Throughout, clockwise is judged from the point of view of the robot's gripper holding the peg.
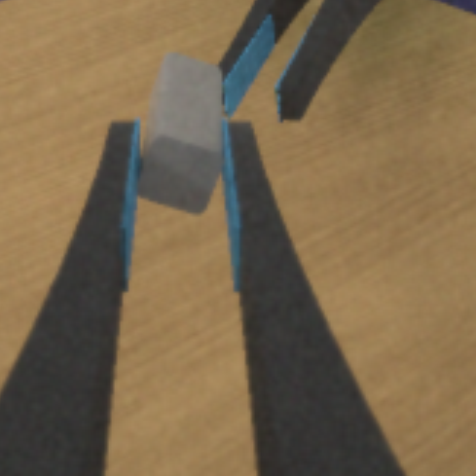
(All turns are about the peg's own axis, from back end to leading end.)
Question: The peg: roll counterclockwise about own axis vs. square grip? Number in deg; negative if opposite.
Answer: -18
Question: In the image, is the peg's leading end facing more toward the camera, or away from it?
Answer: Away
